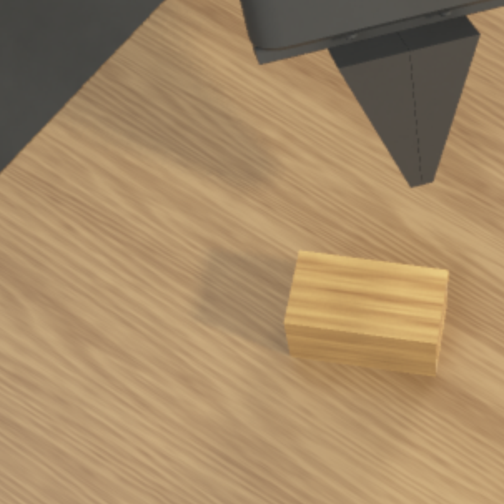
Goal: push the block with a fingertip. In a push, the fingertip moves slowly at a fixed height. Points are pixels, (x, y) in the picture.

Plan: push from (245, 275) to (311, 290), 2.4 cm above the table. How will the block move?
It slides along with almost no turn.
